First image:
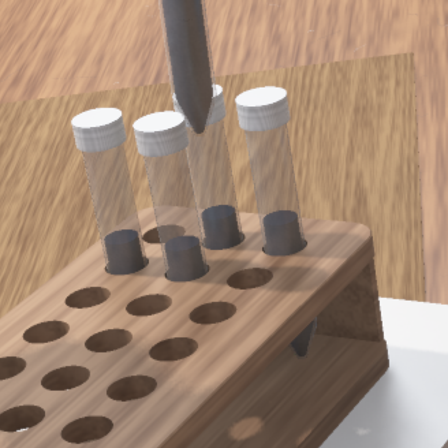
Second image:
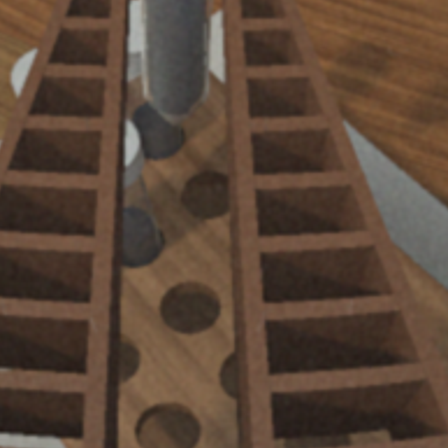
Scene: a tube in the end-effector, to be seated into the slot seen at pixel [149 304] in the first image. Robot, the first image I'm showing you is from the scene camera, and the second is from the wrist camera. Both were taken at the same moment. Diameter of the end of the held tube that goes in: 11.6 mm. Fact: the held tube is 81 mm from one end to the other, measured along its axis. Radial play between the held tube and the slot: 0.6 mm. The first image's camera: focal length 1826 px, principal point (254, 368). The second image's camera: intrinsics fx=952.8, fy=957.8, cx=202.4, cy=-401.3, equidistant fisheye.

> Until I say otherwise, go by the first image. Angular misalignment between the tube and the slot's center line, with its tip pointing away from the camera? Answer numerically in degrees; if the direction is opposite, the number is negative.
6

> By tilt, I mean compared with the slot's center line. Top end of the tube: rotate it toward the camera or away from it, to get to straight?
Away

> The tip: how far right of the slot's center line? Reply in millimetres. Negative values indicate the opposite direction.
21.8

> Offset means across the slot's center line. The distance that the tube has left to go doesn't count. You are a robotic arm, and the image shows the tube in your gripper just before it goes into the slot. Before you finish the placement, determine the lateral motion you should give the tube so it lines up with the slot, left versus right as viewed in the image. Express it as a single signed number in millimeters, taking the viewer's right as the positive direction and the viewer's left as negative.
-21.8 mm

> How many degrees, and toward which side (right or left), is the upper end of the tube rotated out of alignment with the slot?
2° to the right

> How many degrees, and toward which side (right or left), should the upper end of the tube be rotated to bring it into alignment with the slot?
2° to the left

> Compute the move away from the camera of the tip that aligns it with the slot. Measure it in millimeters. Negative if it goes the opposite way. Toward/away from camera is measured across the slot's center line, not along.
-5.5

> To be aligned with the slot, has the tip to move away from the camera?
no
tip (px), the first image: (199, 134)
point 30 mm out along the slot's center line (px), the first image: (128, 204)
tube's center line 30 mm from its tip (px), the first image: (185, 28)
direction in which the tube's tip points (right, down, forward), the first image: [0.11, 0.82, 0.56]
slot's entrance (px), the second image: (190, 307)
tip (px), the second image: (176, 118)
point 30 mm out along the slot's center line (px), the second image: (174, 253)
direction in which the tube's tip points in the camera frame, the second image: [-0.02, 0.89, 0.45]
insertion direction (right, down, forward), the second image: [0.09, 0.89, 0.45]
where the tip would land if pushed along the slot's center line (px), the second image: (197, 217)
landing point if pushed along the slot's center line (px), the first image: (226, 281)
